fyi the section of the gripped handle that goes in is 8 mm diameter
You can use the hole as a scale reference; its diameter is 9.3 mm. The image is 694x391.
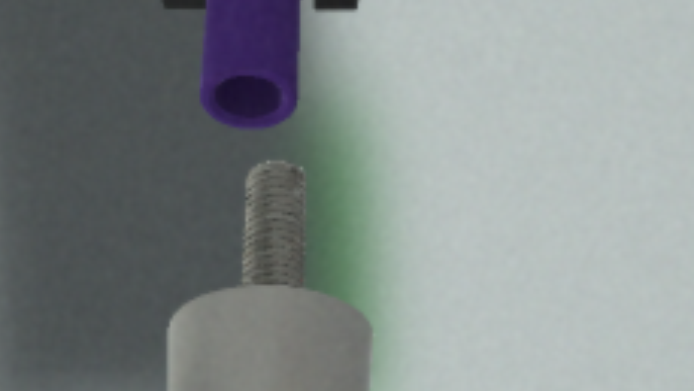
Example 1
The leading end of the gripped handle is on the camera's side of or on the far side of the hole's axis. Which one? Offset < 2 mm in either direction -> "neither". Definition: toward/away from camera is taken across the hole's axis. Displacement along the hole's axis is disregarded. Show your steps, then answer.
Tip at [277, 176], hole at [248, 101]
Gap along the axis ≈ 12.3 mm
Pushed straight in, it lands at [280, 101]
Its miss has a component of 1.5 px towards the camera
Scale that way ≈ 4.56 px/mm
Offset = 1.5 / 4.56 = 0.3 mm
Answer: neither

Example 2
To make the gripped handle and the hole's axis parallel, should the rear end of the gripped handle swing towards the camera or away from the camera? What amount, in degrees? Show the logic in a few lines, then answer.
If it were straight, the gripped handle would be seen about 55° from end-on
It's seen about 55° from end-on
Its rear end leans 55 - 55 = 0°
Answer: 0°

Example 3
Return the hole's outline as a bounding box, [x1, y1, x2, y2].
[214, 79, 282, 122]

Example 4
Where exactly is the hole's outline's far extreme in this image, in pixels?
[247, 122]

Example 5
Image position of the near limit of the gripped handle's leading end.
[278, 159]

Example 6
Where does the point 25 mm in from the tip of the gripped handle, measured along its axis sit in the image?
[270, 346]

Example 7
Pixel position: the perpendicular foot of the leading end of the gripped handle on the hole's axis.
[244, 176]

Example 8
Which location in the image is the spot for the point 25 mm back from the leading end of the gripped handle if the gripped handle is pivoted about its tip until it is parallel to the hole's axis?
[270, 346]
